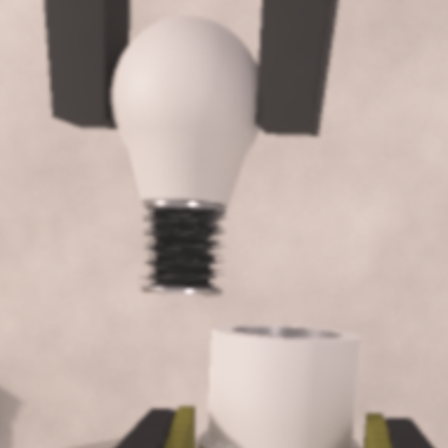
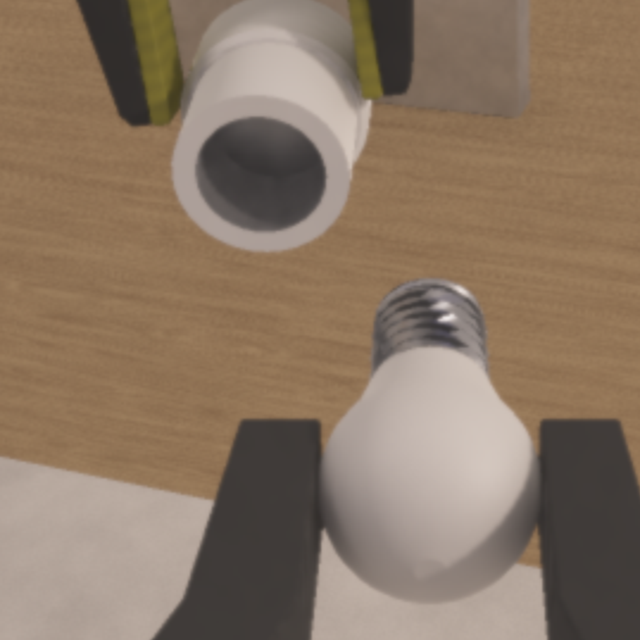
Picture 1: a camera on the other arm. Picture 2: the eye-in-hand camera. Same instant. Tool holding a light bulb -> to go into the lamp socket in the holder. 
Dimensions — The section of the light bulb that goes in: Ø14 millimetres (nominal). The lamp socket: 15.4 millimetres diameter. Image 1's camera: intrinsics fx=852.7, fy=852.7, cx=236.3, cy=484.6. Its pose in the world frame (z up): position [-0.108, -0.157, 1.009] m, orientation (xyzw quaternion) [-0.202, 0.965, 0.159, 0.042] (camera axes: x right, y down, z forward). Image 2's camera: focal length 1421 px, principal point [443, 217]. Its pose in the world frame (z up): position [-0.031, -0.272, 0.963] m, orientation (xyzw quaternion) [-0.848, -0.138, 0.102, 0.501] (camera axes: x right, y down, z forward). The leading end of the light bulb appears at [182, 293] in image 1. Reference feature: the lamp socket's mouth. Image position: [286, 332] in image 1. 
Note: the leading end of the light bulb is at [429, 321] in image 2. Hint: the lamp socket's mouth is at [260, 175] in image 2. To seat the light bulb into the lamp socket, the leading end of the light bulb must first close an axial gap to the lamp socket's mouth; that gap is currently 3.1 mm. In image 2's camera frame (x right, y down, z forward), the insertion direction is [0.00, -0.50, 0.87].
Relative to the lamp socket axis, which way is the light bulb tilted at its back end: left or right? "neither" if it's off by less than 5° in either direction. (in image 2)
neither
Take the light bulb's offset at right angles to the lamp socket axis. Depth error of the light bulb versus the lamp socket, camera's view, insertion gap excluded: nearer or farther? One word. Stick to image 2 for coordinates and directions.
farther
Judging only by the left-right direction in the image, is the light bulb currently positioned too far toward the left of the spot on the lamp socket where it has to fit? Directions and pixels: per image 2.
No
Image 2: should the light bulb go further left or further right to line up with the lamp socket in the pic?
further left
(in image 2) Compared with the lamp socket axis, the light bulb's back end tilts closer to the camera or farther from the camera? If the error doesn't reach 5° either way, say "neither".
neither
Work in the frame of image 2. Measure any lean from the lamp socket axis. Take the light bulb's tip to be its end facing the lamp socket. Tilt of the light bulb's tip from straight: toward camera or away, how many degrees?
Toward, 3°
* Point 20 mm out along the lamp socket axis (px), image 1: [297, 180]
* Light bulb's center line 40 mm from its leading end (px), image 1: [191, 24]
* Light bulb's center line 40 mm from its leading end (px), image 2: [430, 566]
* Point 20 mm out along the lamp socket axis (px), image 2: [239, 265]
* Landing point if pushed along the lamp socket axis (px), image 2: [429, 307]
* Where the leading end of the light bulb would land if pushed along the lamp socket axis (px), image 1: [181, 313]
